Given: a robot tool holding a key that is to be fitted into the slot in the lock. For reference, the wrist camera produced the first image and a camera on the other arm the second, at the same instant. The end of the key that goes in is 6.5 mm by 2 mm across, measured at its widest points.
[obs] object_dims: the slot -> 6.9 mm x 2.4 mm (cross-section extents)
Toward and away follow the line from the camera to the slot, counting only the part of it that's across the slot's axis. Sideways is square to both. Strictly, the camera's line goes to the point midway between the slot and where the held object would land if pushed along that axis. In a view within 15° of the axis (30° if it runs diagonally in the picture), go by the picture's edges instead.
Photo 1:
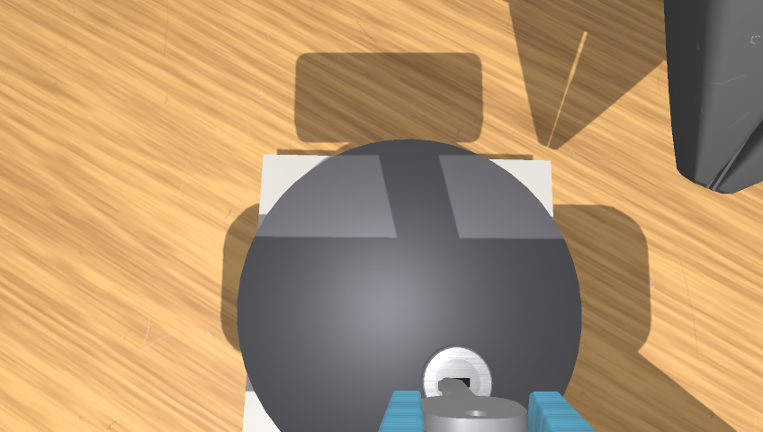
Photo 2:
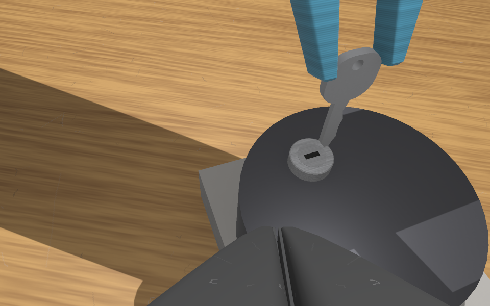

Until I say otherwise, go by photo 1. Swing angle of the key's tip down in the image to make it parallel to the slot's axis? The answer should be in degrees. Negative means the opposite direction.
1.1
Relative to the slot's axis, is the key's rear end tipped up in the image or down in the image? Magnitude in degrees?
Down, 1.1 deg
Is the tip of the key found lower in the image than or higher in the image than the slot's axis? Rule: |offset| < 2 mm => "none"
none
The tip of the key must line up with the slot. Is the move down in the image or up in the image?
Down
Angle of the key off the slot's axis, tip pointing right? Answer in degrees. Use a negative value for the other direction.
0.1
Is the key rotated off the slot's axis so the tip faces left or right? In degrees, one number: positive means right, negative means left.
0.1
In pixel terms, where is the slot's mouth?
(457, 382)
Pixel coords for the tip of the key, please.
(447, 382)
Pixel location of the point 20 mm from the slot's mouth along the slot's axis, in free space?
(470, 395)
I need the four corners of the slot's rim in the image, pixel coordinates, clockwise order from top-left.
(445, 377), (470, 378), (470, 387), (445, 386)
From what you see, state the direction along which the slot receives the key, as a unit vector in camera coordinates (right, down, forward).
[0.00, 0.20, 0.98]
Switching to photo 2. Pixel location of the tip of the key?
(325, 144)
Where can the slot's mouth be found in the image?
(311, 155)
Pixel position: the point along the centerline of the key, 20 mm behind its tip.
(337, 110)
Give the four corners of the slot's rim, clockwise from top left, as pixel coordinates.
(303, 155), (317, 151), (320, 155), (306, 159)
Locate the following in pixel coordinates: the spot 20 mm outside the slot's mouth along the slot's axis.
(322, 124)
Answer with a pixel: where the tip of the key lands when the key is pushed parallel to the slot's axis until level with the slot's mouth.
(321, 155)
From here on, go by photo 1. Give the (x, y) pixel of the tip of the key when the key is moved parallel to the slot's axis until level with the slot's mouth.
(443, 377)
